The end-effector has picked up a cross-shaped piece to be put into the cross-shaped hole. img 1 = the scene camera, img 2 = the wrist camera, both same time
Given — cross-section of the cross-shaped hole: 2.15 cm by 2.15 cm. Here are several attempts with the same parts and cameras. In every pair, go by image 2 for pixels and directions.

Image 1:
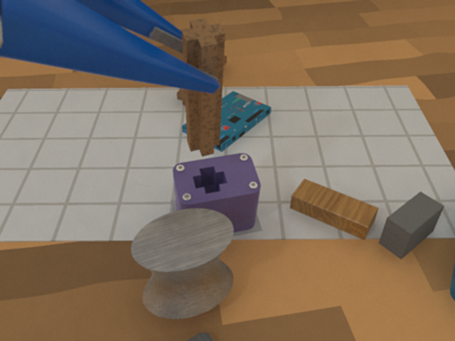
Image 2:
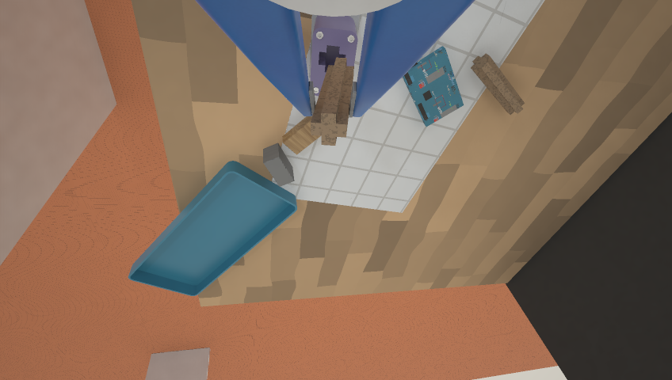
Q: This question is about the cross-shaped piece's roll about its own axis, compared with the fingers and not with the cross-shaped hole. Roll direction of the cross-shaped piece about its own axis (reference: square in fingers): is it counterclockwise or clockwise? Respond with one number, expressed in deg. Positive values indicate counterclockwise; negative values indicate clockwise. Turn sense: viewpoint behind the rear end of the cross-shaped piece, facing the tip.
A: 0

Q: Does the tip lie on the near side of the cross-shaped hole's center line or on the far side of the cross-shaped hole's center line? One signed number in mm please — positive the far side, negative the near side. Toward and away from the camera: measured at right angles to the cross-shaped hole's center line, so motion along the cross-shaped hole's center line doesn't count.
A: -2.0

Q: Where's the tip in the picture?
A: (341, 70)

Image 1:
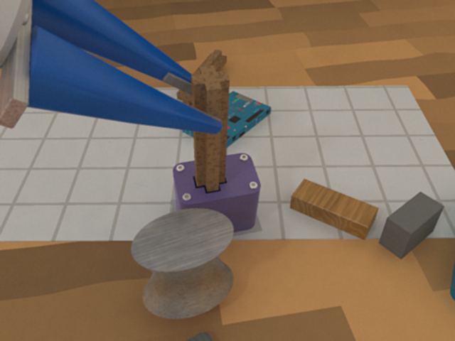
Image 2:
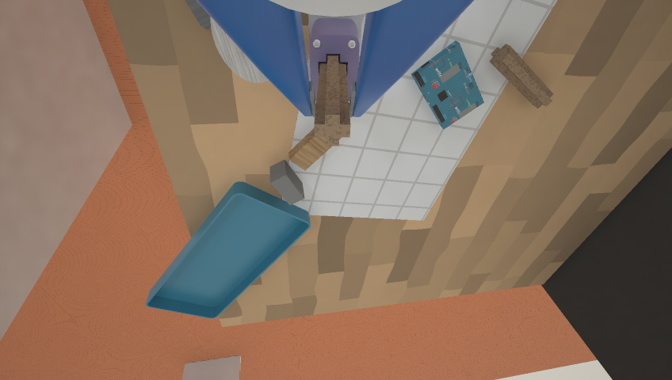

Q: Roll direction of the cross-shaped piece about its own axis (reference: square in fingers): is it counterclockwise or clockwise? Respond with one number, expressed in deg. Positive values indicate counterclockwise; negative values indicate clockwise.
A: 0

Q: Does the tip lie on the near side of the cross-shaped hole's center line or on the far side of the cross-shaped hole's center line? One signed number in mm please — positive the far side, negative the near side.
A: 0.0

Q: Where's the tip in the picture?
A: (332, 69)
